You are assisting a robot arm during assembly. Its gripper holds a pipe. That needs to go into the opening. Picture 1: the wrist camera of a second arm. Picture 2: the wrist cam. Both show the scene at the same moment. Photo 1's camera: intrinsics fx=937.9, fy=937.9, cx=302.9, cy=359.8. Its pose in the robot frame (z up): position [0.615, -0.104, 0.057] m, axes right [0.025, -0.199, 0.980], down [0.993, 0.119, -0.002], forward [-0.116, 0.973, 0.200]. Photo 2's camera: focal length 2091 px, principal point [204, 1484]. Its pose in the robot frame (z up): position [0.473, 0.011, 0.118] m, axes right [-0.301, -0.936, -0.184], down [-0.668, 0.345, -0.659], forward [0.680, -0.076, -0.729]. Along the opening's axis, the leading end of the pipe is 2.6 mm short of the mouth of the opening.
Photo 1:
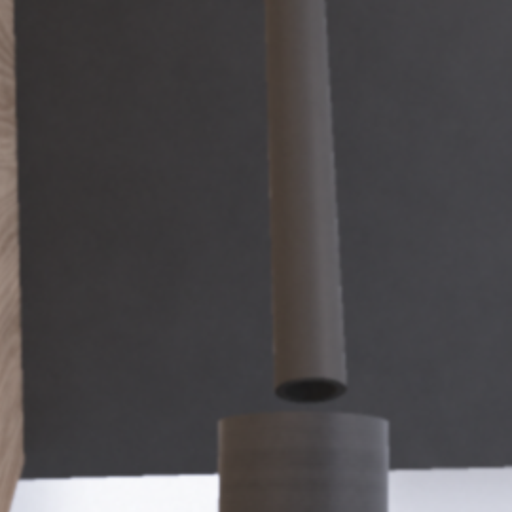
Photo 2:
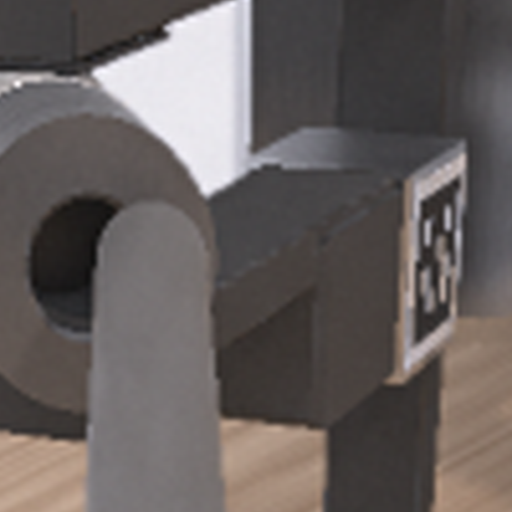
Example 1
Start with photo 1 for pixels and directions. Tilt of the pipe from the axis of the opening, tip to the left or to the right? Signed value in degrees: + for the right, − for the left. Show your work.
Tip at [310, 390]
30 mm back along its center line: [299, 121]
If it were straight, that would be at [311, 87]
The difference has a component of 12.2 px to the left
At about 9.92 px/mm, that's 12.2 / 9.92 = 1.2 mm
Its tail end leans asin(1.2 / 30) = 2° that way, so its tip points to the right
So: 2

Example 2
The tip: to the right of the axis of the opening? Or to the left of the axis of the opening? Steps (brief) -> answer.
Tip at [310, 390], opening at [303, 423]
Gap along the axis ≈ 2.6 mm
Pushed straight in, it lands at [310, 418]
Its miss has a component of 6.8 px to the right
Scale that way ≈ 10.78 px/mm
Offset = 6.8 / 10.78 = 0.6 mm
So: right

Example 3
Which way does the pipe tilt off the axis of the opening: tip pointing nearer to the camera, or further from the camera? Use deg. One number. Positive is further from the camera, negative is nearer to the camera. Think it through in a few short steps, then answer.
Tip at [310, 390]
30 mm back along its center line: [299, 121]
If it were straight, that would be at [311, 87]
The difference has a component of 28.0 px further from the camera
At about 4.56 px/mm, that's 28.0 / 4.56 = 6.1 mm
Its tail end leans asin(6.1 / 30) = 12° that way, so its tip points nearer to the camera
So: -12

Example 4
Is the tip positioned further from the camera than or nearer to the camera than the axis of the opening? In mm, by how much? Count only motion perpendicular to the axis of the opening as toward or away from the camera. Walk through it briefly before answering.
Photo 1: tip at [310, 390], opening at [303, 423]
Photo 2: tip at [151, 264], opening at [88, 268]
Let g be the gap along the axis, d the offset away from photo 1's camera, and s the offset to the right in photo 1
s ≈ 0.6 mm
In photo 1 it looks 3.0 mm out along the axis: 0.99 g - 0.13 d = 3.0
In photo 2 it looks 3.0 mm across the axis (right is positive): -0.78 d + 0.63 s = 3.0
Solving: g = 2.6 mm, d = -3.4 mm
So: 3.4 mm nearer
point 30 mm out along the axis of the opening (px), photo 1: [305, 126]
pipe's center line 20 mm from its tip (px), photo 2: [153, 375]
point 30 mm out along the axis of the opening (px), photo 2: [200, 414]
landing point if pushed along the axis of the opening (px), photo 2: [142, 254]

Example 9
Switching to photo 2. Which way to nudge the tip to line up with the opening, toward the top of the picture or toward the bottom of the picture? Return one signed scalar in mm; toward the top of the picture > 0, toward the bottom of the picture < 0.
-0.6

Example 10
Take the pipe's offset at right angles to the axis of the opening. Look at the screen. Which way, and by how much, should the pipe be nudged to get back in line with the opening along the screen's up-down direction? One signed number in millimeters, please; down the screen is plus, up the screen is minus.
+0.6 mm
